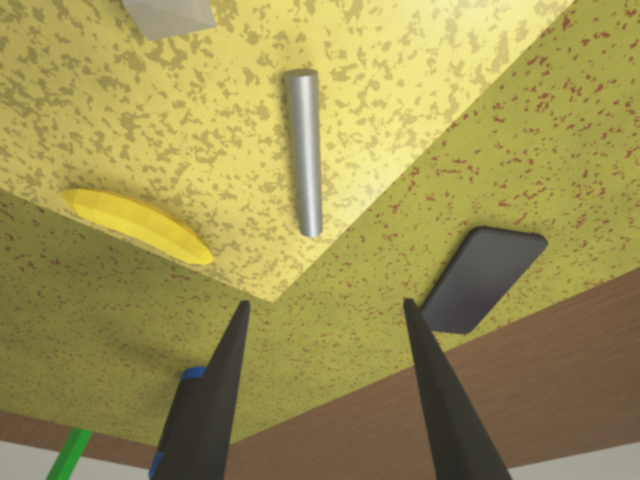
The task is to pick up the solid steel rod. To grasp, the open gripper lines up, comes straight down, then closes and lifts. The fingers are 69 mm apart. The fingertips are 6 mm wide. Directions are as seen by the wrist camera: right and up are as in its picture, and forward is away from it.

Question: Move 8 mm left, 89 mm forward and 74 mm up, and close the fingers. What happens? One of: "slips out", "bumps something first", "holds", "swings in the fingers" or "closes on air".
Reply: holds

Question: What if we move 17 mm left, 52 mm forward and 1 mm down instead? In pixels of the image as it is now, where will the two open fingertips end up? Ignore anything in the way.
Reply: (241, 287) and (352, 286)

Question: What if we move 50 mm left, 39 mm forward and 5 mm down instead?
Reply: (177, 297) and (297, 296)

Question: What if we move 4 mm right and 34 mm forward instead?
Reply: (271, 290) and (394, 289)

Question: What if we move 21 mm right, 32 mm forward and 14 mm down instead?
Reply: (299, 317) and (425, 316)
